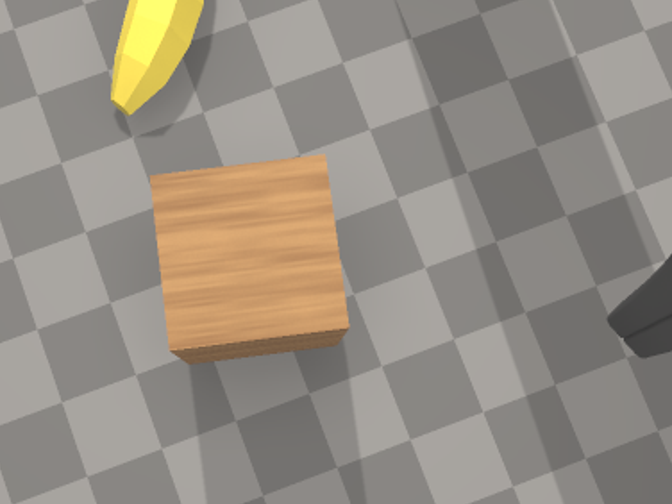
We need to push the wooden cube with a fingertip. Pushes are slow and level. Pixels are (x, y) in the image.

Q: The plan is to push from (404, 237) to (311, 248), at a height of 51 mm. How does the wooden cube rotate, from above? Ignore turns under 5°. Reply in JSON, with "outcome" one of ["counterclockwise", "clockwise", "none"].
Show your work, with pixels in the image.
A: In the image, it goes mostly left.
The center of mass is at (251, 268). Projected to the push's height, it's at (249, 256).
The push's line passes through the center of mass.
Pushing left, through the center of mass, slides it with almost no turn.
Answer: {"outcome": "none"}
